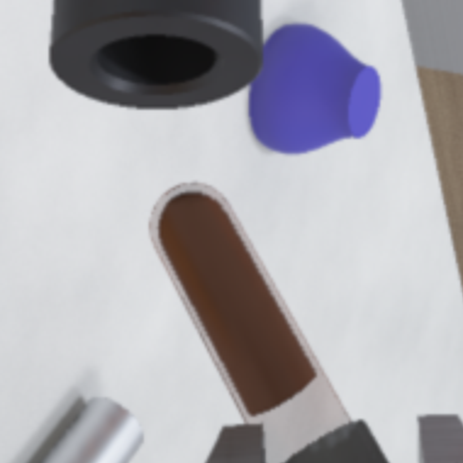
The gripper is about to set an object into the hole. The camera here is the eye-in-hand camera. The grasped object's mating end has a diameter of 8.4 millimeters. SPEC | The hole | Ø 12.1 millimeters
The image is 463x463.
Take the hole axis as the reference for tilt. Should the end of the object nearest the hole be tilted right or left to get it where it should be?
right
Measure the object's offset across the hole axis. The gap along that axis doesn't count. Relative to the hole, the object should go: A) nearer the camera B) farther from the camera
A
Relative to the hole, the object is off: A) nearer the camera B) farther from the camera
B
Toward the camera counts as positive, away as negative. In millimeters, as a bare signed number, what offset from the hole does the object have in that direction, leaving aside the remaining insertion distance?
-3.9
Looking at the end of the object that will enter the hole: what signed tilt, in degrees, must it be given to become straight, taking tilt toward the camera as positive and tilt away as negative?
3°
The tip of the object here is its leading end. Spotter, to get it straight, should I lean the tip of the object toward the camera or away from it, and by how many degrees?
Toward the camera, 3°
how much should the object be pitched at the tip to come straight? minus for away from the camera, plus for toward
+3°
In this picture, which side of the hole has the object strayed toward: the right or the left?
It has strayed toward the right.
